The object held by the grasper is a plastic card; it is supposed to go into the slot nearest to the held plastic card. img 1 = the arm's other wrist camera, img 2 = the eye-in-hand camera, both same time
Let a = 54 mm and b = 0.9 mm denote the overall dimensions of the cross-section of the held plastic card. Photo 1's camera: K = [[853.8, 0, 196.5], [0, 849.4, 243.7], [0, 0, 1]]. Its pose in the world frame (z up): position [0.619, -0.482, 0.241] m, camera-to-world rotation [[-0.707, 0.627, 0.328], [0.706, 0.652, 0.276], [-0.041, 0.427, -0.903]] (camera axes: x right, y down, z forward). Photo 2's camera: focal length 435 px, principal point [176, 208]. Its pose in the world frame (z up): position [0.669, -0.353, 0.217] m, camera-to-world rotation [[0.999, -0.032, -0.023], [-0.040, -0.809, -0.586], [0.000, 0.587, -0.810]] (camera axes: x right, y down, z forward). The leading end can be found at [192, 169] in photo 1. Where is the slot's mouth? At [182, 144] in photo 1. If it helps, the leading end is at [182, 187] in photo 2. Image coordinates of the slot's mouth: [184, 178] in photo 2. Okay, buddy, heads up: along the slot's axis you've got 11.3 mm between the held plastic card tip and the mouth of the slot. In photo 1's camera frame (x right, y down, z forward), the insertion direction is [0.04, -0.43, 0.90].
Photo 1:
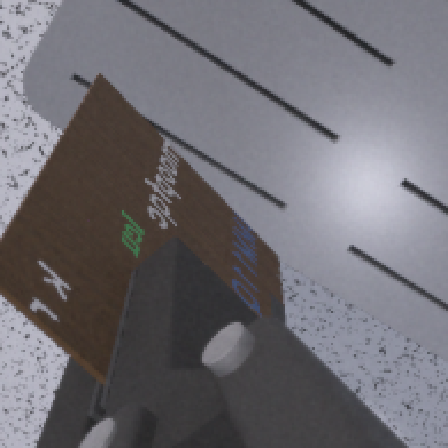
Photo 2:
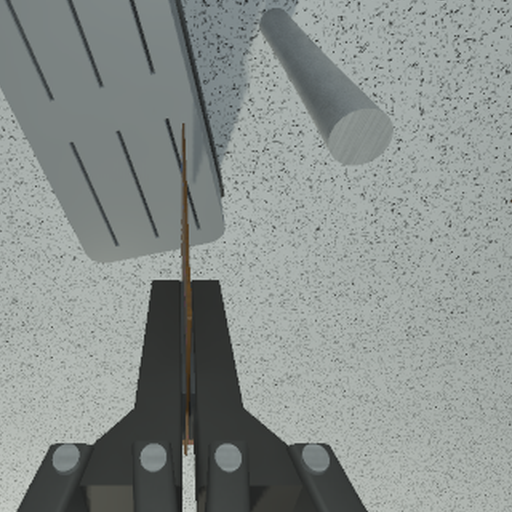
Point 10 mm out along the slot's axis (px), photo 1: [179, 160]
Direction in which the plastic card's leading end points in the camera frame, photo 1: [0.04, -0.43, 0.90]
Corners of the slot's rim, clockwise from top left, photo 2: [165, 122], [169, 121], [200, 226], [197, 227]
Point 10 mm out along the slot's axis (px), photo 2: [184, 192]
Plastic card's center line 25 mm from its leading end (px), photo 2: [183, 228]
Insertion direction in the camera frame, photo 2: [0.00, -0.59, 0.81]
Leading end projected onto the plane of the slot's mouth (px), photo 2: [182, 172]
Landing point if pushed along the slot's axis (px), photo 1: [194, 151]
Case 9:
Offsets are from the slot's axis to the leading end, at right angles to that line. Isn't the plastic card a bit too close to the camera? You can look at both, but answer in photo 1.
No
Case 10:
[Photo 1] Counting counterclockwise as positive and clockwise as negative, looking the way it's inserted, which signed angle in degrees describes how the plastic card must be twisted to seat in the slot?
14.7°
